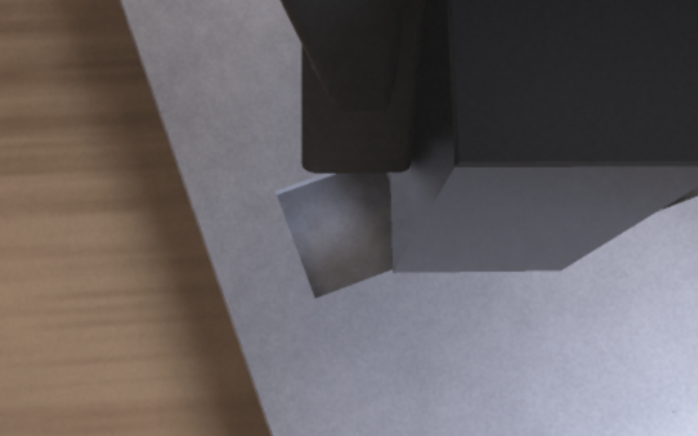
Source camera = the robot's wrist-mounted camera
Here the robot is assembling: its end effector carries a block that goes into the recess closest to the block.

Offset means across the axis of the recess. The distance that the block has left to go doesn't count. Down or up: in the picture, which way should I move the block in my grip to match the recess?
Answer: up
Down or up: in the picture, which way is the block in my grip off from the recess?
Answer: down
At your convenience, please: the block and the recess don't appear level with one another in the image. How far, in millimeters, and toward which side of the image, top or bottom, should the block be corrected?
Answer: Toward the top, 8.9 mm
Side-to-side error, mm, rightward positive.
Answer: 11.2 mm
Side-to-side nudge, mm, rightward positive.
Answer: -11.2 mm
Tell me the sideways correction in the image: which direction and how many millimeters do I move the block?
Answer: Left, 11.2 mm
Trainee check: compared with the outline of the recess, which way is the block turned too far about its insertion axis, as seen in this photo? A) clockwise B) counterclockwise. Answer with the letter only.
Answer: A
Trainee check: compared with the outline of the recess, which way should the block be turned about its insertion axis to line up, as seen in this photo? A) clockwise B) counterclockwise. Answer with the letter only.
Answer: B
